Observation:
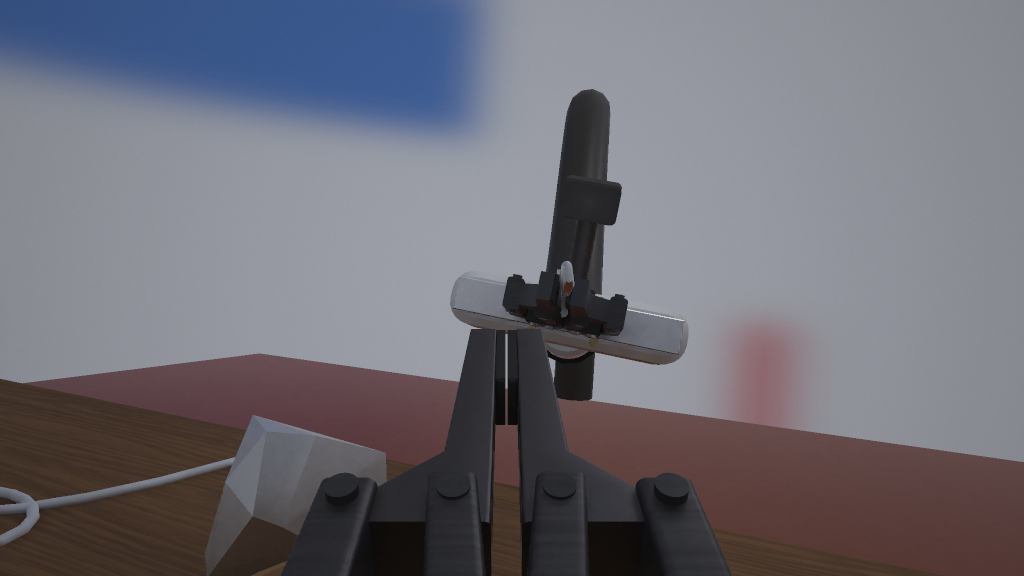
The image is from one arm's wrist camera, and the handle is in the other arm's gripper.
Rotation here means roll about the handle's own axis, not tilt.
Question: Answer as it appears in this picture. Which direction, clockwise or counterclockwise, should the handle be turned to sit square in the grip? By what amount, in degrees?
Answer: Clockwise, 19°

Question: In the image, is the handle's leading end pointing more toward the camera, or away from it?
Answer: Toward

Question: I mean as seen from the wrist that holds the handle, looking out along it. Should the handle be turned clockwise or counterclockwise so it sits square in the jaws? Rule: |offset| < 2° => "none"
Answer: Counterclockwise

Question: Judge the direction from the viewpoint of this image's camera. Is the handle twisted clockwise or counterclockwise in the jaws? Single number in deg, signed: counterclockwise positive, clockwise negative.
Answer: 19

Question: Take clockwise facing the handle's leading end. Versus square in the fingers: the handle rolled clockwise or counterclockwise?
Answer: Counterclockwise
